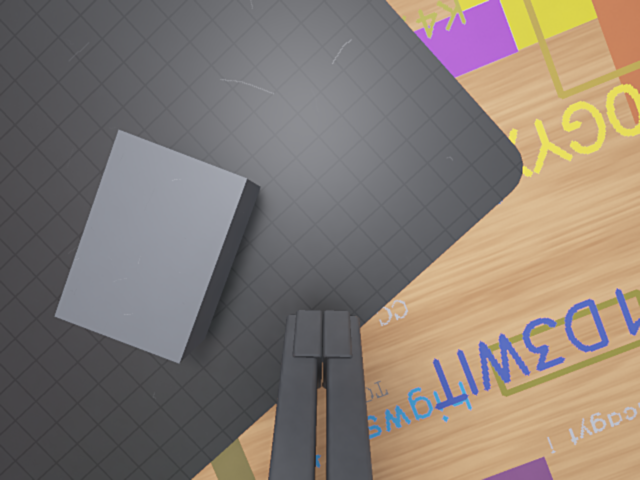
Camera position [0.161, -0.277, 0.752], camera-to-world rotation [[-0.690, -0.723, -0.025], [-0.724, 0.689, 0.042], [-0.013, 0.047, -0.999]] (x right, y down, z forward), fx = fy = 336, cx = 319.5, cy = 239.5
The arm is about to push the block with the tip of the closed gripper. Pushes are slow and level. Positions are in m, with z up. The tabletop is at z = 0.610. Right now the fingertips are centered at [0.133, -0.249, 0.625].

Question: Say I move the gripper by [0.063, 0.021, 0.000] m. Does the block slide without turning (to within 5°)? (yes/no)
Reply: yes

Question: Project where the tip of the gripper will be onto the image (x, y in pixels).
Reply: [169, 248]
